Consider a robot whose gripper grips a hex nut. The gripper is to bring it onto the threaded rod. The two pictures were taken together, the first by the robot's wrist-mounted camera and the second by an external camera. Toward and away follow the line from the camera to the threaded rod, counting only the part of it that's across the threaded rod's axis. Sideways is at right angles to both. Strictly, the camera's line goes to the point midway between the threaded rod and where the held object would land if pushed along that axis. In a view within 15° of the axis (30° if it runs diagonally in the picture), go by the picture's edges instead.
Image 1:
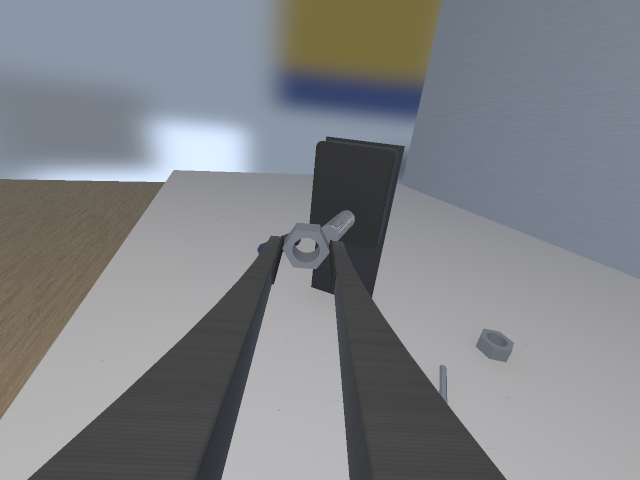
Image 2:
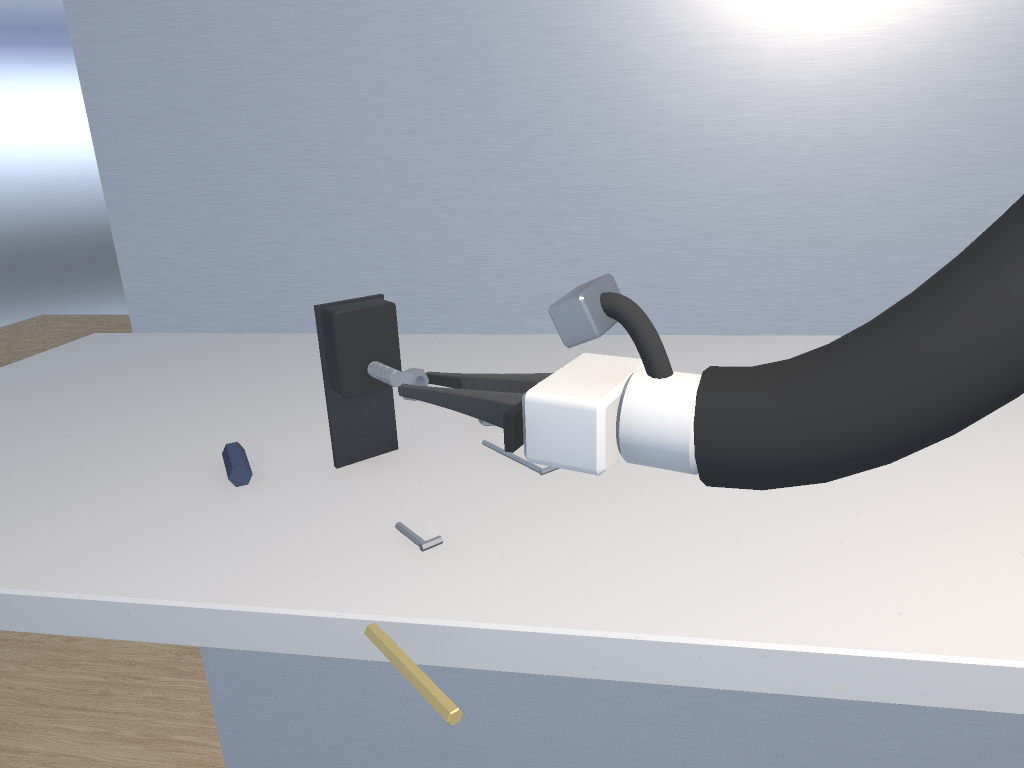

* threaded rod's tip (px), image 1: (328, 234)
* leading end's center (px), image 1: (306, 241)
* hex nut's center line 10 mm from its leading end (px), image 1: (306, 250)
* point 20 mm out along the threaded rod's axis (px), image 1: (314, 247)
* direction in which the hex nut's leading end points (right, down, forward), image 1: [-0.01, -0.41, 0.91]
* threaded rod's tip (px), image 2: (397, 379)
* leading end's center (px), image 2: (407, 383)
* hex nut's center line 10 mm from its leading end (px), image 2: (419, 385)
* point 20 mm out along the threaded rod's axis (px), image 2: (412, 385)
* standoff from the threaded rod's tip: 21 mm
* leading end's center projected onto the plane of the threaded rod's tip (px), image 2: (392, 376)
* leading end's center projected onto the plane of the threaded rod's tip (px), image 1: (322, 228)
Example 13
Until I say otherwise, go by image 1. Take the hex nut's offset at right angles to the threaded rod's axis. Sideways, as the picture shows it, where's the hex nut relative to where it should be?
Too far left
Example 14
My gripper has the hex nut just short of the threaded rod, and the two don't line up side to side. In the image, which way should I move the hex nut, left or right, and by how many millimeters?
Right, 4 mm
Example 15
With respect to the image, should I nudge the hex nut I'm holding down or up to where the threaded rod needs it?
down
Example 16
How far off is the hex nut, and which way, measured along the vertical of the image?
3 mm toward the top
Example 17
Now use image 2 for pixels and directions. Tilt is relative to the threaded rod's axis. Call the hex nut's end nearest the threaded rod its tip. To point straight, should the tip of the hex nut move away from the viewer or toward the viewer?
away
